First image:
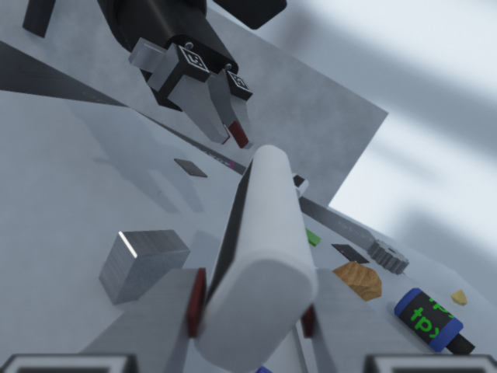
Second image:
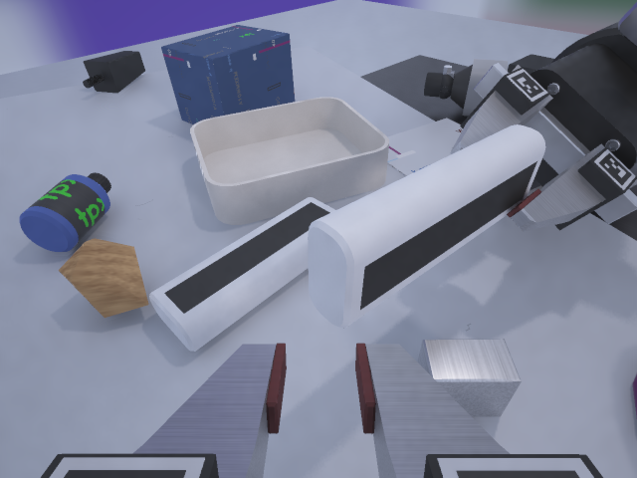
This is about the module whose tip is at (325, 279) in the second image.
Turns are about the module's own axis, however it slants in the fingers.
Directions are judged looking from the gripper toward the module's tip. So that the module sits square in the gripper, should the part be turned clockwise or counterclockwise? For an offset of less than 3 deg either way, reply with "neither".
Counterclockwise
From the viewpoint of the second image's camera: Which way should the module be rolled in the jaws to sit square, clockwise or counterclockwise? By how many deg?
Clockwise, 28 deg
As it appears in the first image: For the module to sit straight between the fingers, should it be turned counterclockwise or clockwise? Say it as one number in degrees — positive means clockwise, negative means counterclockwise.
-28
